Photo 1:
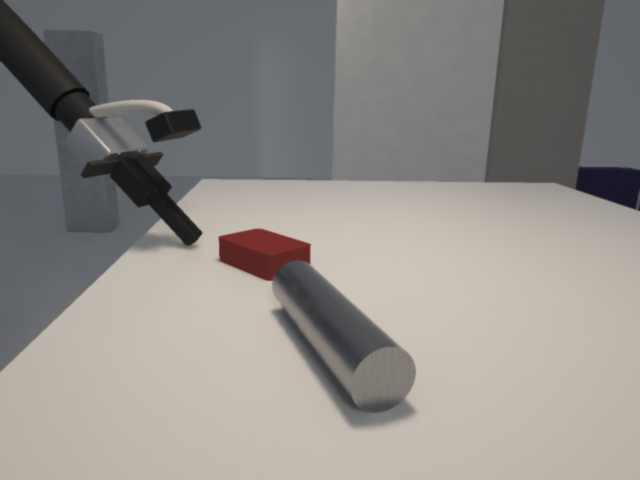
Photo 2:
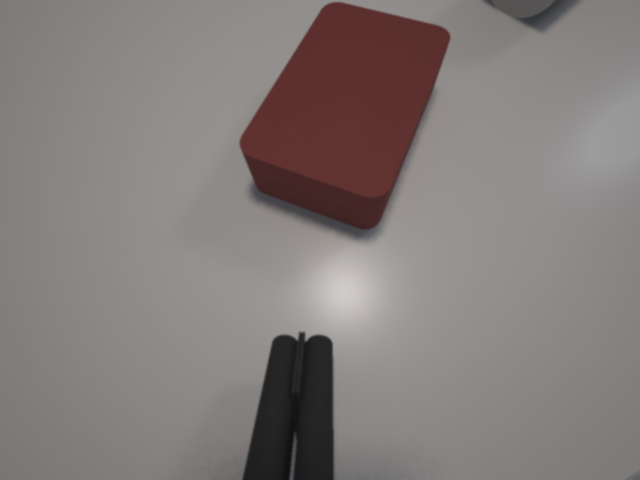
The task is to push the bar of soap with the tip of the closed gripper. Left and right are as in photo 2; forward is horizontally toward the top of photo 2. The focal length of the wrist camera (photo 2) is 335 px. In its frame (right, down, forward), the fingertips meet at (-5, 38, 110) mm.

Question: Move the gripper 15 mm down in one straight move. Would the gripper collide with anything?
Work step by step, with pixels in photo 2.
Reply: Path of the gripper's tip: (303, 354) to (307, 357)
Height above the table: 10 mm to -5 mm
After 4 mm, a finger hits the table at (303, 375).
Answer: Yes.

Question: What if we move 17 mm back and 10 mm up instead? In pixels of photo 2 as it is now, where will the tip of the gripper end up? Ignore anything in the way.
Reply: (299, 414)

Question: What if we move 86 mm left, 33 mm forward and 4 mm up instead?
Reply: (68, 257)
